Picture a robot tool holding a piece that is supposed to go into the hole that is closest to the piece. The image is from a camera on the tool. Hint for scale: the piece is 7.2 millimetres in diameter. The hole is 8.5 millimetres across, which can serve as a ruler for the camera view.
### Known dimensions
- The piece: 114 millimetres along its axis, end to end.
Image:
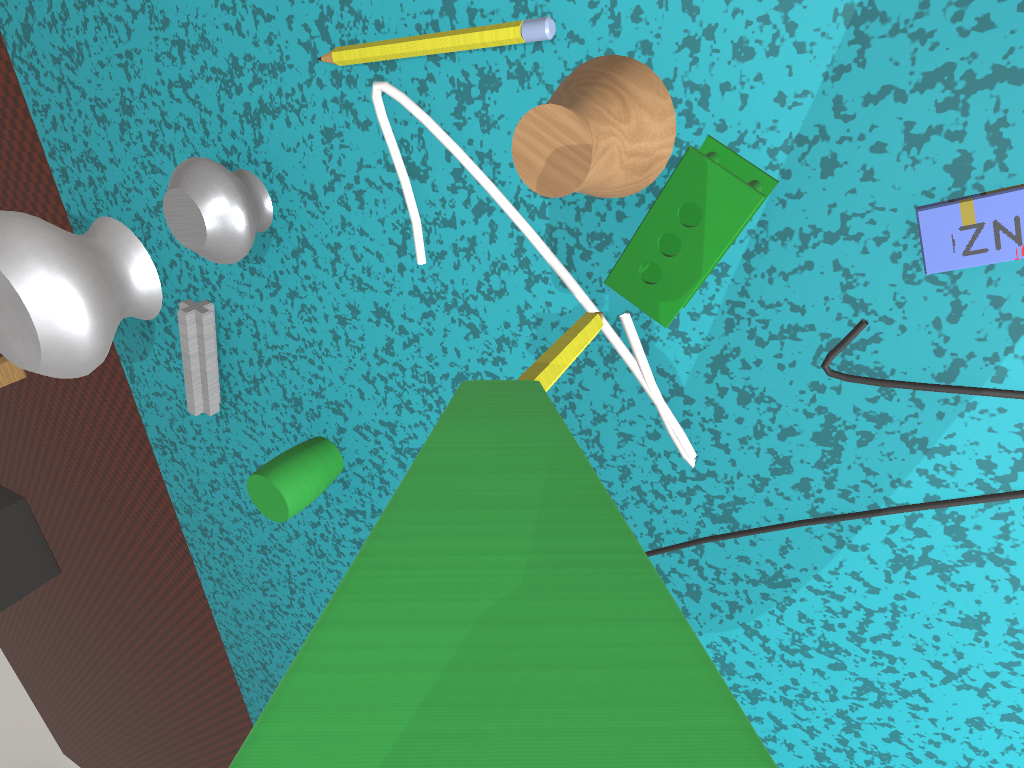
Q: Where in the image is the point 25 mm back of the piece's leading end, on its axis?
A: (578, 337)

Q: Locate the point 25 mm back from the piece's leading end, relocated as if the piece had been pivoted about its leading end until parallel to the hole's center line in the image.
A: (566, 344)

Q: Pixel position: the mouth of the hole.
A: (650, 273)

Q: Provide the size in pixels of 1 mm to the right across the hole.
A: 2.8

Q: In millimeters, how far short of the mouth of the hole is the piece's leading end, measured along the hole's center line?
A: 42.4 mm

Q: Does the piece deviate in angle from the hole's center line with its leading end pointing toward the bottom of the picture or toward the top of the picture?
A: Down

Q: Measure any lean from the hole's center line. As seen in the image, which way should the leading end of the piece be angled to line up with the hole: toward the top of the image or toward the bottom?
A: top

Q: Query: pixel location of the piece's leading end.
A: (601, 312)

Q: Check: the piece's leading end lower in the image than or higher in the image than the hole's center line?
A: Higher

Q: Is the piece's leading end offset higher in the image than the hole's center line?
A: Yes

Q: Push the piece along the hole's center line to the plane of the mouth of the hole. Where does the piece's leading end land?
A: (648, 270)

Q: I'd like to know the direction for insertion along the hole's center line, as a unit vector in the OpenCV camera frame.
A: [0.49, -0.43, 0.75]

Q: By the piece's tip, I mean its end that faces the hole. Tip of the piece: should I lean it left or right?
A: Right.

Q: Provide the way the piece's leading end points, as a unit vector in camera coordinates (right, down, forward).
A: [0.37, -0.36, 0.86]
